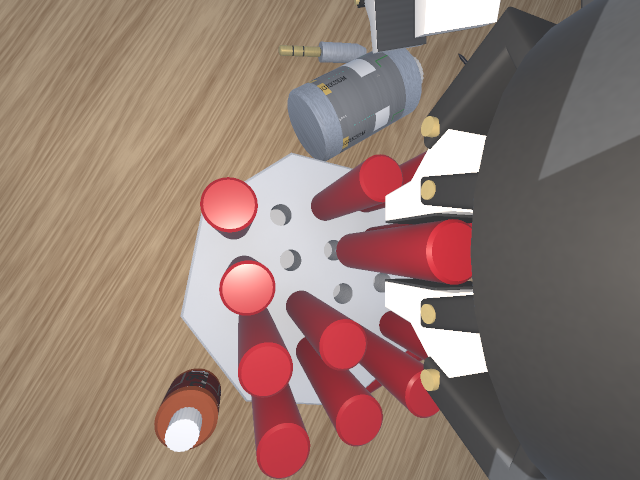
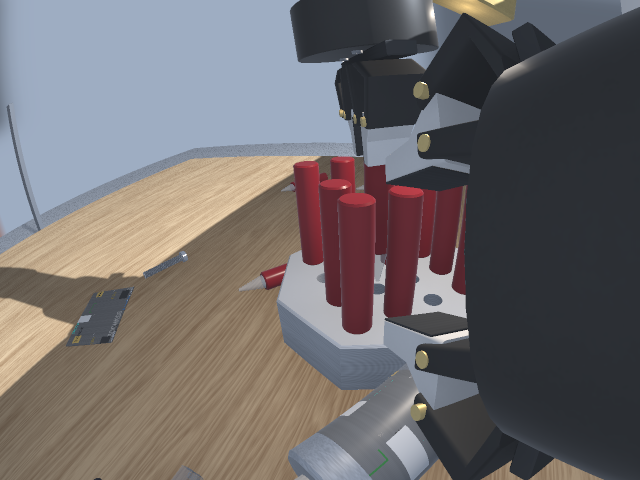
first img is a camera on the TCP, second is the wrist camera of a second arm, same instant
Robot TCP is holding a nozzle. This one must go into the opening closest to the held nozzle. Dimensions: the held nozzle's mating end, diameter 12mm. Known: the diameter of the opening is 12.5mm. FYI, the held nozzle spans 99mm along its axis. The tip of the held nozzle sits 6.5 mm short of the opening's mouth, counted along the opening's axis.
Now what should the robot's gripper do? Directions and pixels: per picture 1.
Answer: It's lined up and straight, so push it straight in.
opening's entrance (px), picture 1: (333, 250)
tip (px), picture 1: (337, 250)
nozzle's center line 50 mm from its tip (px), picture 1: (374, 250)
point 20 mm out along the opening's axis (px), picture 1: (345, 250)
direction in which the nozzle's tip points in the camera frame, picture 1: [-0.26, 0.03, 0.96]
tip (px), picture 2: (377, 280)
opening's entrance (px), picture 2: (377, 288)
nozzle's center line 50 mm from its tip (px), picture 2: (379, 208)
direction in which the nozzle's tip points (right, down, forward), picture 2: [0.07, 0.89, 0.46]
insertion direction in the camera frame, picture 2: [0.06, 0.89, 0.45]
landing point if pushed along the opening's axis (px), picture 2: (377, 288)
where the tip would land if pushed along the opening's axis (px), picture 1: (333, 250)
